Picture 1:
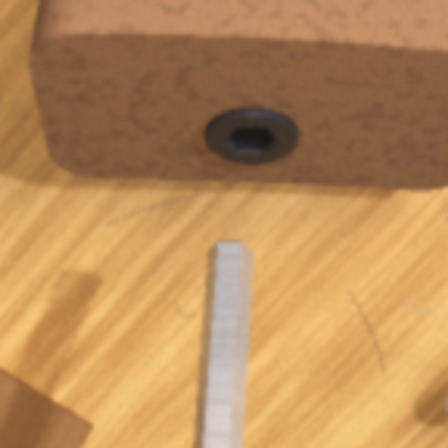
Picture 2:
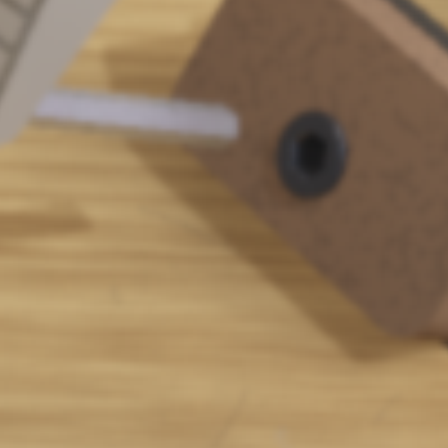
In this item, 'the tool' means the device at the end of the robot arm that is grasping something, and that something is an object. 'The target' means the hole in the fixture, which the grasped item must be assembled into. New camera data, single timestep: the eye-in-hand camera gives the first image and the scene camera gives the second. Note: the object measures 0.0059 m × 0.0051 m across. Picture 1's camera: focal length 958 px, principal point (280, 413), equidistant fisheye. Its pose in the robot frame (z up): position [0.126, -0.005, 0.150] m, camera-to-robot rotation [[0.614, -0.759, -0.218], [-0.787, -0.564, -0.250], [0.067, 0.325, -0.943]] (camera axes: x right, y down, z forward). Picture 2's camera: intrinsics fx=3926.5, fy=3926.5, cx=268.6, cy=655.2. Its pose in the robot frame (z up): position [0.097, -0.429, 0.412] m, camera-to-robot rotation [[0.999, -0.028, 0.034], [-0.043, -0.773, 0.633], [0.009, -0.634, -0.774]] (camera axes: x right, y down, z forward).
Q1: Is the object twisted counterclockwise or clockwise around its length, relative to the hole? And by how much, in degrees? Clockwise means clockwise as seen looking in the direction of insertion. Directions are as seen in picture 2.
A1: counterclockwise, 5°

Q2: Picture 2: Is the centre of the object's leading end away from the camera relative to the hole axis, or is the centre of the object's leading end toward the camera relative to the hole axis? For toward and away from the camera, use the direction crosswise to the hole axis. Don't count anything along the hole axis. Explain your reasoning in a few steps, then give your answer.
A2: Picture 2: tip at (225, 127), hole at (308, 154)
Picture 1: tip at (231, 248), hole at (251, 141)
Let g be the gap along the axis, d the offset away from picture 2's camera, and s the offset downward in picture 2
s ≈ -2.0 mm
In picture 2 it looks 12.2 mm out along the axis: 0.63 g + 0.77 d = 12.2
In picture 1 it looks -2.4 mm across the axis (right is positive): -0.92 d + 0.4 s = -2.4
Solving: g = 17.2 mm, d = 1.7 mm
So: away

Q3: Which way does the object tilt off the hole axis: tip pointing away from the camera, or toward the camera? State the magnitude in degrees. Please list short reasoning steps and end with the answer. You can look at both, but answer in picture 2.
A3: Tip at (225, 127)
30 mm back along its center line: (72, 110)
If it were straight, that would be at (83, 104)
The difference has a component of 10.4 px away from the camera
At about 5.43 px/mm, that's 10.4 / 5.43 = 1.9 mm
Its tail end leans asin(1.9 / 30) = 4° that way, so its tip points toward the camera
So: toward, 4°

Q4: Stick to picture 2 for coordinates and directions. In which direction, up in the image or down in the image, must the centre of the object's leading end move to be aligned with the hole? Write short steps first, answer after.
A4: Tip at (225, 127), hole at (308, 154)
Gap along the axis ≈ 17.1 mm
Pushed straight in, it lands at (301, 139)
Its miss has a component of 13.8 px up in the image
Scale that way ≈ 6.96 px/mm
Offset = 13.8 / 6.96 = 2.0 mm
So: down
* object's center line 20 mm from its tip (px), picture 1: (220, 400)
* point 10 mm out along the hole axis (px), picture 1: (250, 204)
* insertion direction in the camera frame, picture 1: [0.00, -0.95, 0.30]
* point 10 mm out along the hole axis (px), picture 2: (264, 147)
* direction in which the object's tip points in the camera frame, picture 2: [0.68, -0.02, 0.73]
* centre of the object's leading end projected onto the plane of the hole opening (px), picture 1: (234, 136)
